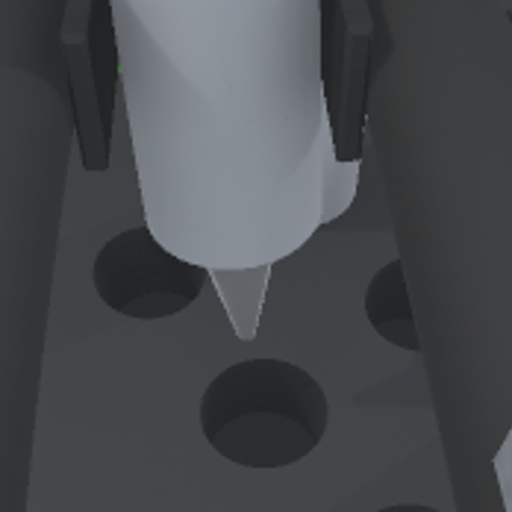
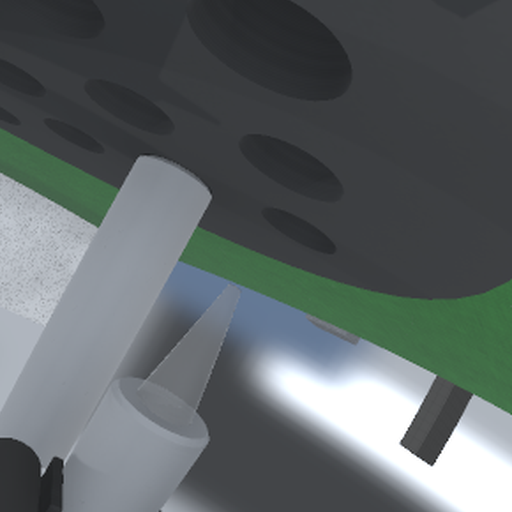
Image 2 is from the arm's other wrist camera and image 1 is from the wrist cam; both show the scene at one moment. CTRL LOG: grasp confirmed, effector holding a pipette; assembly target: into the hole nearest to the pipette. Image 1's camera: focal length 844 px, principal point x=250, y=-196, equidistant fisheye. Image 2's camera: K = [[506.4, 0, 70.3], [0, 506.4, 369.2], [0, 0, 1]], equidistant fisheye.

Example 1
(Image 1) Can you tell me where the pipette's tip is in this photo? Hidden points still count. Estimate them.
x=246, y=334
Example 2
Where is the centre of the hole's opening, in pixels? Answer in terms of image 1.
x=264, y=412
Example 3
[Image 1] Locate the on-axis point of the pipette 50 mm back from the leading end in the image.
x=217, y=21
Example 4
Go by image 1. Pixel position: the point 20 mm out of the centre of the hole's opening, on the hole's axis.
x=265, y=358
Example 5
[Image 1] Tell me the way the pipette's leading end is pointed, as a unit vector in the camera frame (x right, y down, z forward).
[0.05, 0.95, 0.30]
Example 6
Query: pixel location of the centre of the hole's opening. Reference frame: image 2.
x=290, y=169
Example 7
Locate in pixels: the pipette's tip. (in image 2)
x=235, y=287
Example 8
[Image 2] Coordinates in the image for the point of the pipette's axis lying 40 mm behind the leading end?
x=120, y=474
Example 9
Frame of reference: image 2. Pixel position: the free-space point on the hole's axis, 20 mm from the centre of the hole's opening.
x=234, y=275
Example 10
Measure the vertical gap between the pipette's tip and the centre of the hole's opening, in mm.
21 mm
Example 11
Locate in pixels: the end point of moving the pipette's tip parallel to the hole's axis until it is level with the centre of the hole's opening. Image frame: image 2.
x=292, y=179
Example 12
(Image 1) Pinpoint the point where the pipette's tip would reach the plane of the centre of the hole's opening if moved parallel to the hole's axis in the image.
x=247, y=392
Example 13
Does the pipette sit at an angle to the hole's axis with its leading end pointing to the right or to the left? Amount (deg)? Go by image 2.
right, 1°
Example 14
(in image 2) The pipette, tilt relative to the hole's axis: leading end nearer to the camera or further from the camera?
nearer
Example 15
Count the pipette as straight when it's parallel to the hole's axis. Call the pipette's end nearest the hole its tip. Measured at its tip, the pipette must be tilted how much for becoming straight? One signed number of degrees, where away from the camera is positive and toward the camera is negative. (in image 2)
+10°
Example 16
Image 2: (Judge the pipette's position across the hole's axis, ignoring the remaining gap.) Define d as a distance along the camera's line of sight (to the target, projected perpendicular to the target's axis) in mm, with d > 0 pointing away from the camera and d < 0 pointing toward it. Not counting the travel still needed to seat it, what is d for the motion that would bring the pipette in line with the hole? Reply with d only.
-4
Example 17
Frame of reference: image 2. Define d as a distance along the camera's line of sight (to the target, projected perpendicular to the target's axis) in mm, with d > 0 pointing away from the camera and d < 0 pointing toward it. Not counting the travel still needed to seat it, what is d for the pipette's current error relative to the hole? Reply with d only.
4
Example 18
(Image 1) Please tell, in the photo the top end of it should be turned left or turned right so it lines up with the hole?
right
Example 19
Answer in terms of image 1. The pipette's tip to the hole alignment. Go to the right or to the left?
right
